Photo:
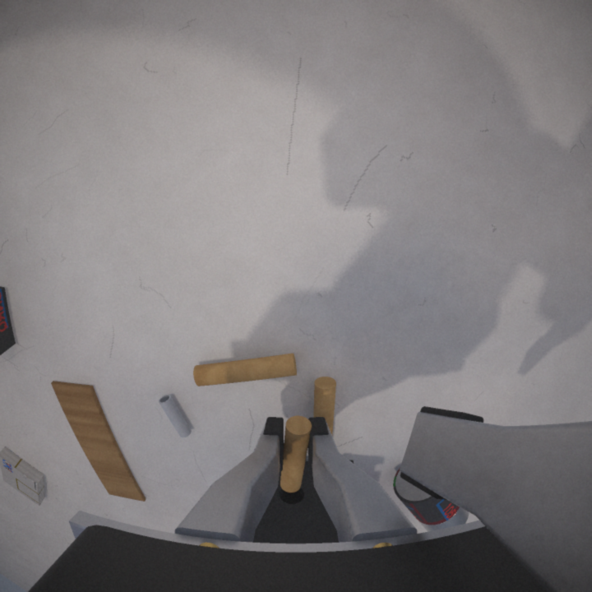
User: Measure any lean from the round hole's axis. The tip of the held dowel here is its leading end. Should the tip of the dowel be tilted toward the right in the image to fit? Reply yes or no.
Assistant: yes
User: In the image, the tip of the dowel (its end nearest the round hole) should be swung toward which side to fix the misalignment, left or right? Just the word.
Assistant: right
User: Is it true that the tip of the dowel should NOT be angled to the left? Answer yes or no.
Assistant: yes
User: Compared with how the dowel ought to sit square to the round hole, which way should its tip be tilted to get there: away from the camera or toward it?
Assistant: Toward it
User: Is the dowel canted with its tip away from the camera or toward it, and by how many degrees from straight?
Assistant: Tip away from the camera, 6°
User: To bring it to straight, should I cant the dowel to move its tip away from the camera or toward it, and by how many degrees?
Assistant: Tip toward the camera, 6°
